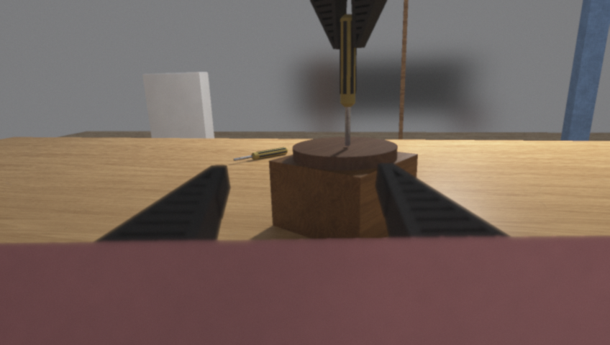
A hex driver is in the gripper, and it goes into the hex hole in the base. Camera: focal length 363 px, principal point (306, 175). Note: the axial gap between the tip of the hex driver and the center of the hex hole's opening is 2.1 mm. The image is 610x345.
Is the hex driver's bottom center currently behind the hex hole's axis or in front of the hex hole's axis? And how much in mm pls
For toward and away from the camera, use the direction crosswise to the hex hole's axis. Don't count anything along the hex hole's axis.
Hard to tell from this view: probably between 13 mm in front and 5 mm behind. A closer look or another angle would help.
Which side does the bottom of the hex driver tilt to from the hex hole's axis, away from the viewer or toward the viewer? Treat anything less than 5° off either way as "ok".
ok
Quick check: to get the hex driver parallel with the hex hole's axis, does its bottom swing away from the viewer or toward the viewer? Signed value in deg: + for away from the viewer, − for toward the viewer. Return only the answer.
0
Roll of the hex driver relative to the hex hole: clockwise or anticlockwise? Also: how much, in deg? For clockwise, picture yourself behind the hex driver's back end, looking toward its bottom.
Unclear from this view: probably between 35° clockwise and 52° anticlockwise. I'd look again from closer, or from another side.
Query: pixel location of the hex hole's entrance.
(345, 147)
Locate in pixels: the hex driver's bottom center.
(347, 145)
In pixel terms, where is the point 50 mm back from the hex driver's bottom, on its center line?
(347, 81)
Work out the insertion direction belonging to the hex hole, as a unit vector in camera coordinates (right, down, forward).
[0.03, 0.96, 0.27]
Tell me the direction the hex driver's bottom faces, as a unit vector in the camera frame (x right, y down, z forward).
[0.03, 0.96, 0.26]
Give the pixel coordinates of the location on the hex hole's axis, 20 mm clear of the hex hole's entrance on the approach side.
(345, 123)
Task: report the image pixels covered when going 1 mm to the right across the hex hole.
1.2
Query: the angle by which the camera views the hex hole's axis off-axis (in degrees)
79°
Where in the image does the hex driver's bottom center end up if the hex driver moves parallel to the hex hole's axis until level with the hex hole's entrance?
(347, 148)
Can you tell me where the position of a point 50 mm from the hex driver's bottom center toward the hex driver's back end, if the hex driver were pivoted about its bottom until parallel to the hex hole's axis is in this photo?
(347, 81)
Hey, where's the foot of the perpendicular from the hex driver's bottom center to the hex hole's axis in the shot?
(345, 145)
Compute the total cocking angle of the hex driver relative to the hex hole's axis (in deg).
0°
